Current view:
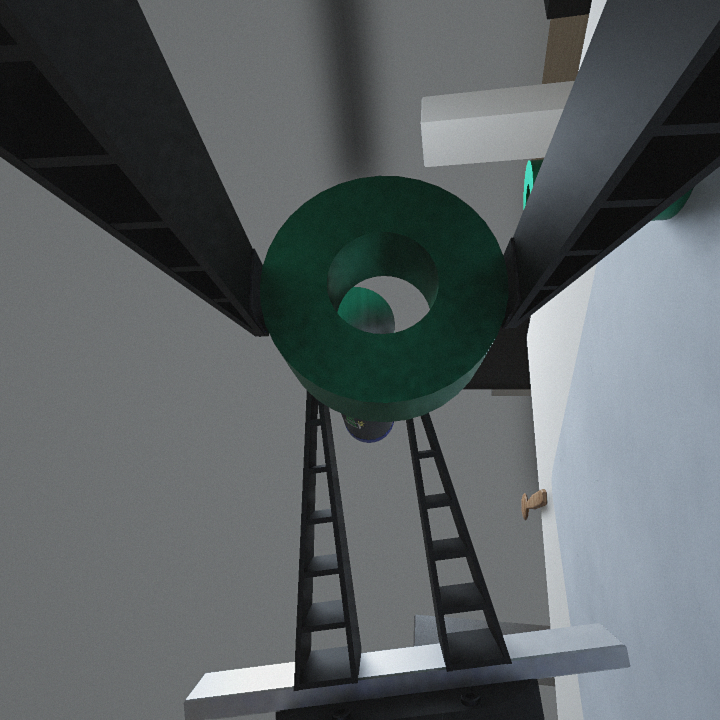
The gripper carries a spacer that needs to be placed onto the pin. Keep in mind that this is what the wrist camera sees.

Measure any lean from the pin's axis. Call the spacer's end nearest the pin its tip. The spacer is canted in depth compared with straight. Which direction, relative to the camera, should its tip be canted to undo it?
Toward the camera

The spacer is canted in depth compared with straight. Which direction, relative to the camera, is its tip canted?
Away from the camera

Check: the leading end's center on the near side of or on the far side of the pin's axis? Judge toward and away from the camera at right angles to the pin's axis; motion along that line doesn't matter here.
near side

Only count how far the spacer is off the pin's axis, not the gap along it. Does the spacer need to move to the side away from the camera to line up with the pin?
Yes

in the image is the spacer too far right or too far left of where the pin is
too far right

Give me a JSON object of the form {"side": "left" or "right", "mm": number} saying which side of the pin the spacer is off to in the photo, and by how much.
{"side": "right", "mm": 8.2}
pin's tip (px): [352, 324]
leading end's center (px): [383, 318]
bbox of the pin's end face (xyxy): [311, 286, 394, 363]
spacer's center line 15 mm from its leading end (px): [382, 294]
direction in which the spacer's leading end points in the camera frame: [0.06, 0.29, 0.95]
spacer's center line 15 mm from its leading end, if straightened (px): [382, 292]
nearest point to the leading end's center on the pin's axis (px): [350, 312]
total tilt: 1.7 deg
